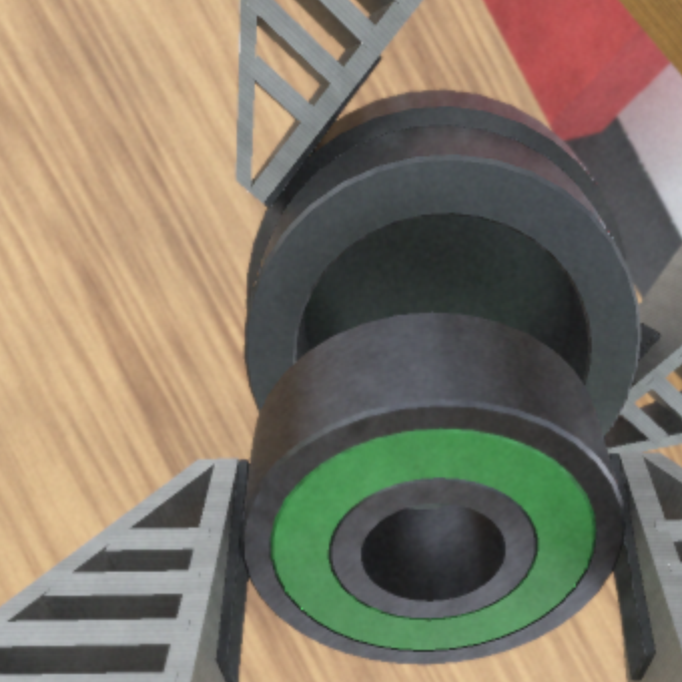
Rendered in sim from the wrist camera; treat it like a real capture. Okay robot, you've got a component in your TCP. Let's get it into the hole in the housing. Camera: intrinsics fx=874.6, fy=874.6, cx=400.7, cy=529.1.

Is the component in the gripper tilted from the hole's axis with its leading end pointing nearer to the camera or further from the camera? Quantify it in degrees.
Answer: Nearer, 9 degrees
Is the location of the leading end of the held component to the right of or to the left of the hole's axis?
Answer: Left
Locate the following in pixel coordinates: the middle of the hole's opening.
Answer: [442, 364]
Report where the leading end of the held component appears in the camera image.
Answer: [425, 462]
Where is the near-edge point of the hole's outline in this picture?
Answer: [430, 217]
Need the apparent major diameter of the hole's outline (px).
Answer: 293 px
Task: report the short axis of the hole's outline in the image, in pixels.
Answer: 266 px
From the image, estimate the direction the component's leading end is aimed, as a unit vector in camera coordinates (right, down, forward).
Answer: [-0.03, -0.72, 0.69]
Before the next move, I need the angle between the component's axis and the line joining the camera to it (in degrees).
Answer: 42 degrees
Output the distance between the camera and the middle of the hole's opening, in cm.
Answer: 9.5 cm
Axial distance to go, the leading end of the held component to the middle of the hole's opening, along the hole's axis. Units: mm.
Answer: 19 mm
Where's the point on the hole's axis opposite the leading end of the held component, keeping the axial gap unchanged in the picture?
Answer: [452, 459]
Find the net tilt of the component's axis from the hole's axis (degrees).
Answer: 9 degrees
